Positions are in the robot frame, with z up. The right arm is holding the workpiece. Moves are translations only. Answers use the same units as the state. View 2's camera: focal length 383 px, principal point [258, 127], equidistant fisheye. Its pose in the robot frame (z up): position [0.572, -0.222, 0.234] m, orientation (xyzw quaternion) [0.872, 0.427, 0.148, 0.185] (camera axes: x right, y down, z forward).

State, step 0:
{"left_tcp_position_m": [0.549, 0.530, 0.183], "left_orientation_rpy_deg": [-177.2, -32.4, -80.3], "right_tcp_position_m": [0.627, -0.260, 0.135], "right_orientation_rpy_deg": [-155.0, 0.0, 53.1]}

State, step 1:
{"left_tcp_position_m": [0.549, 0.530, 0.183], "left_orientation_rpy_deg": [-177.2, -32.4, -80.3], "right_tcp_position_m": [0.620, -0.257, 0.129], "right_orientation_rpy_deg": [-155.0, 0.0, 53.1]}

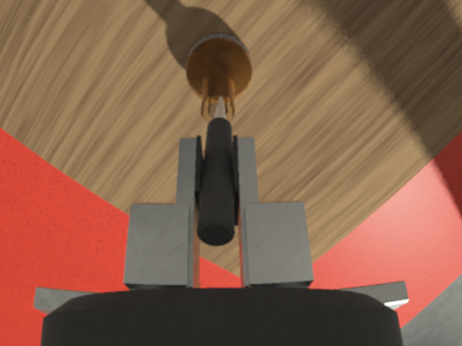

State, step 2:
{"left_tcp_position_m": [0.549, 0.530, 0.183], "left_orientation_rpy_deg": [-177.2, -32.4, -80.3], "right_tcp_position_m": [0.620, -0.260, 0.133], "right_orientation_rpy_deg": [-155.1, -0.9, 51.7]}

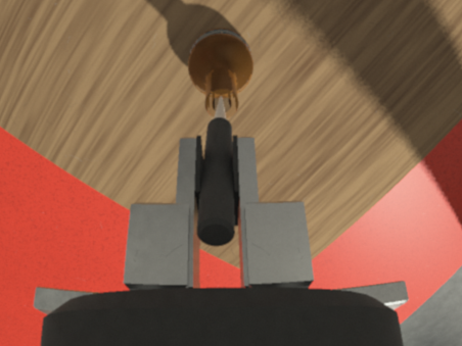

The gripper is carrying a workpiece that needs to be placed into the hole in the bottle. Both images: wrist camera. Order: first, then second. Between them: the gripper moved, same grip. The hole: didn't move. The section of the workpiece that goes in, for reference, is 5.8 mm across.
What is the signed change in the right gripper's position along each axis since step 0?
[-0.007, 0.000, -0.002]
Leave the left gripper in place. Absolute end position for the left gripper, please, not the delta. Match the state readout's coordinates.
[0.549, 0.530, 0.183]
